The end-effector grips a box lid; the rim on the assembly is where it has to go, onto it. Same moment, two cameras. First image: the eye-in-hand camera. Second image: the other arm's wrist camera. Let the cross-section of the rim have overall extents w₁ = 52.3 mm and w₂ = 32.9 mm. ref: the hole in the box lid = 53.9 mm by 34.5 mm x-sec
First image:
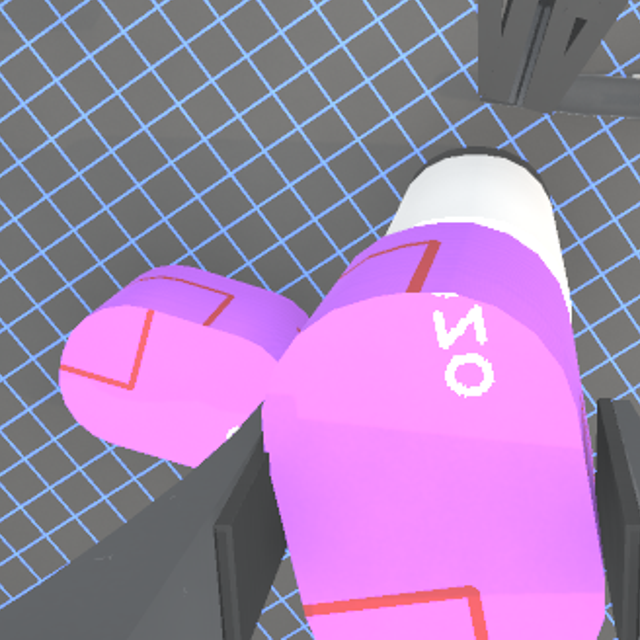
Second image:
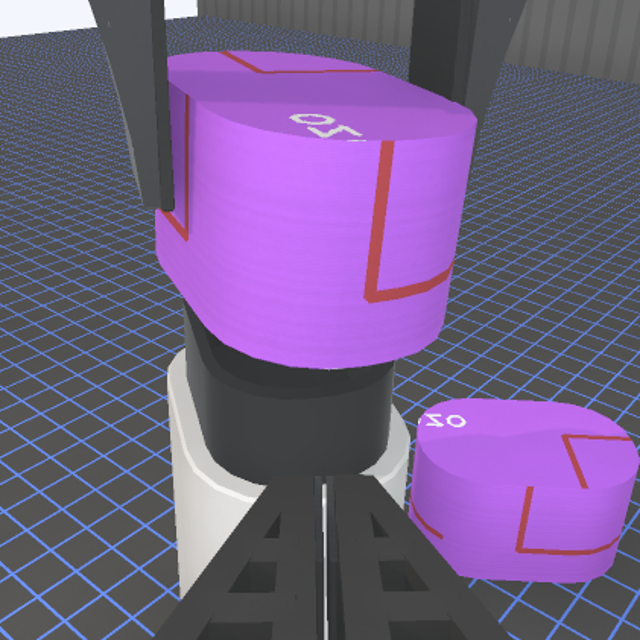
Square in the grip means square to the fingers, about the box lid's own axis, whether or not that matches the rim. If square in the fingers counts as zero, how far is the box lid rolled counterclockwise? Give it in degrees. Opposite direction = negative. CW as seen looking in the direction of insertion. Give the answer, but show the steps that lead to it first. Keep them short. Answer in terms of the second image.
Across its leading end, its midline runs from (180, 294) to (389, 266)
Square in the fingers, that would run from (176, 286) to (397, 273)
So it's rolled about 10° counterclockwise
Final answer: 10
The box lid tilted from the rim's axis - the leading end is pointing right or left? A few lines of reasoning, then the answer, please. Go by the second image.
Leading end at (291, 279)
30 mm back along its center line: (304, 97)
If it were straight, that would be at (294, 97)
The difference has a component of 9.4 px right
At about 6.73 px/mm, that's 9.4 / 6.73 = 1.4 mm
Its rear end leans asin(1.4 / 30) = 3° that way, so its leading end points left
Final answer: Left
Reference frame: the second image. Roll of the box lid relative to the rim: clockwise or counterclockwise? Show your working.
Across its leading end, its midline runs from (180, 294) to (389, 266)
Matched to the rim, that would run from (176, 286) to (397, 273)
So it's rolled about 10° counterclockwise
Final answer: Counterclockwise
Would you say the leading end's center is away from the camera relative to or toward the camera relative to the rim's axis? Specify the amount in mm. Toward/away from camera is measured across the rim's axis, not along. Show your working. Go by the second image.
The second image: leading end at (291, 279), rim at (282, 318)
The first image: leading end at (461, 397), rim at (460, 410)
Let g be the gap along the axis, d the offset away from the second image's camera, and s the offset to the right in the second image
s ≈ 1.4 mm
In the second image it looks 6.5 mm out along the axis: 0.88 g + 0.47 d = 6.5
In the first image it looks -2.0 mm out along the axis: 0.47 g + 0.87 d - 0.13 s = -2.0
Solving: g = 12.0 mm, d = -8.5 mm
Final answer: Toward, 8.5 mm
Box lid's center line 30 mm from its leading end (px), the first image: (437, 509)
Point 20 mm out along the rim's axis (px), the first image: (453, 474)
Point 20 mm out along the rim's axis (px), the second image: (284, 215)
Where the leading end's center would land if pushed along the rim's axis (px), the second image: (290, 341)
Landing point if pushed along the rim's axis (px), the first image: (465, 365)
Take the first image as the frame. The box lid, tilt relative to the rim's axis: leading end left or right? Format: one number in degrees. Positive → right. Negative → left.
3
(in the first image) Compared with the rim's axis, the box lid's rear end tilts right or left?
Left
